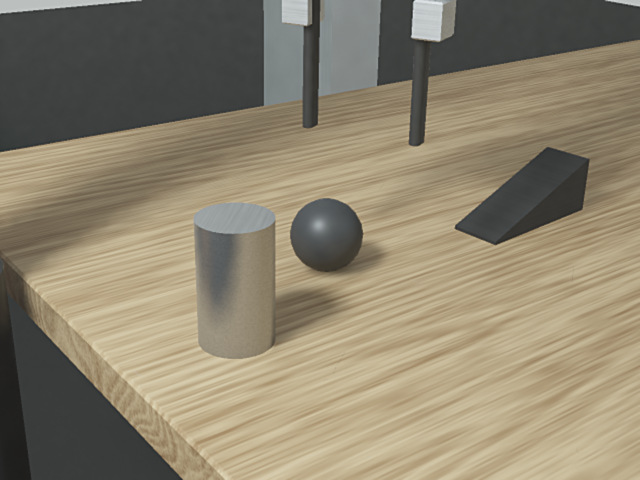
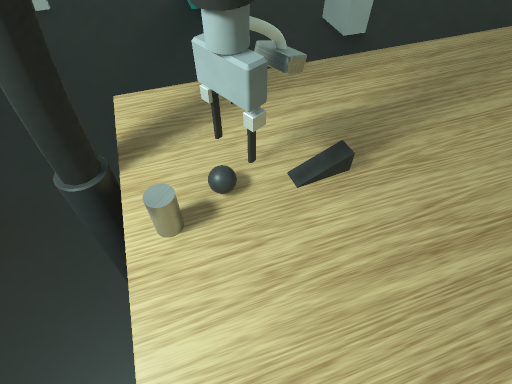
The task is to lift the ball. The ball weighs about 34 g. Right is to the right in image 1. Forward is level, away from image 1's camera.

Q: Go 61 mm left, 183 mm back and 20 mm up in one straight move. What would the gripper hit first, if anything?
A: Nothing
